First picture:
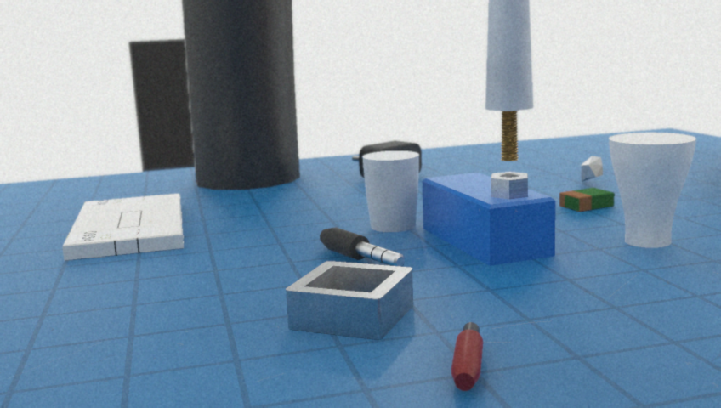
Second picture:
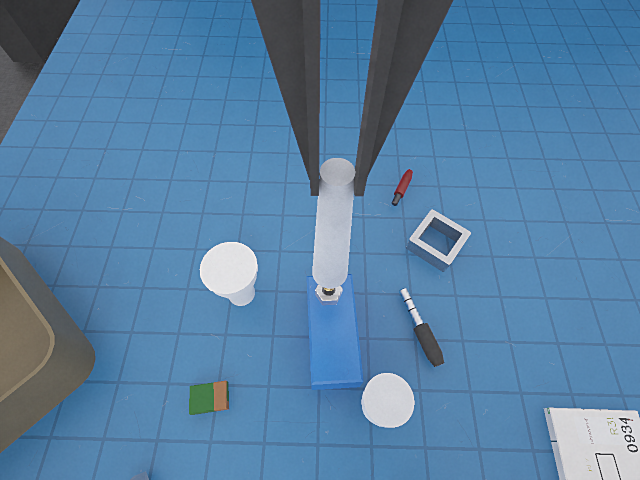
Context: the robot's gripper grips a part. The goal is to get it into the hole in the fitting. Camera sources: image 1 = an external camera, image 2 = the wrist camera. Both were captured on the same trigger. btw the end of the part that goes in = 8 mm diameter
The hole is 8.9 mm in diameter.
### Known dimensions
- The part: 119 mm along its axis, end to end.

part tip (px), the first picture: (509, 160)
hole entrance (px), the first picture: (509, 175)
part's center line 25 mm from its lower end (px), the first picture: (509, 104)
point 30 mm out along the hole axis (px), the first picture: (509, 108)
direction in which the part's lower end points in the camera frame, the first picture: [0.05, 0.98, 0.22]
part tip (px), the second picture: (328, 285)
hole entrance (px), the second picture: (328, 289)
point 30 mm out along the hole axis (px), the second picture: (330, 271)
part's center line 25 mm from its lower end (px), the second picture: (330, 270)
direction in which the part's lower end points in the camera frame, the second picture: [-0.01, 0.47, 0.88]
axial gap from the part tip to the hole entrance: 6.9 mm
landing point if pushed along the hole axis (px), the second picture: (328, 289)
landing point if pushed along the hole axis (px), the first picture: (509, 175)

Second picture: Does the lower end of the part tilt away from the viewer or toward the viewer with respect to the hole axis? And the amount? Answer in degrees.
0.4° away

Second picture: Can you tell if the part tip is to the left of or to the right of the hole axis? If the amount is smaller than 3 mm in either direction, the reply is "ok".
ok
